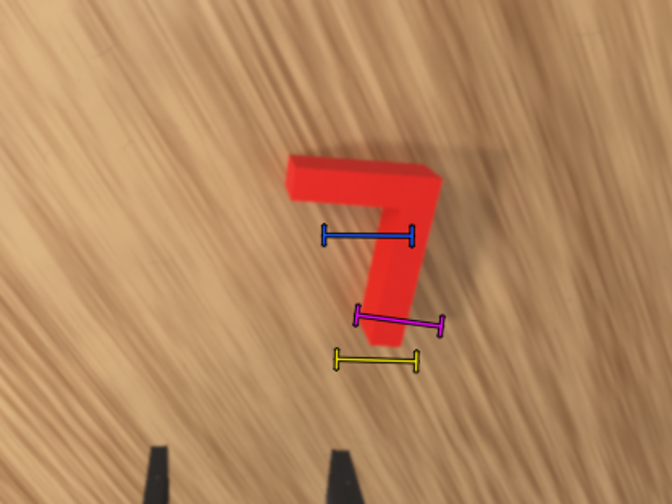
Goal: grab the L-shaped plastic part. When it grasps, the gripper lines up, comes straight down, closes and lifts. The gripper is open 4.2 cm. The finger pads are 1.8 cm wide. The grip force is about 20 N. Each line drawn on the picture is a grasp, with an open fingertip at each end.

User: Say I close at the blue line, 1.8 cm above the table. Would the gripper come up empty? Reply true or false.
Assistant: true
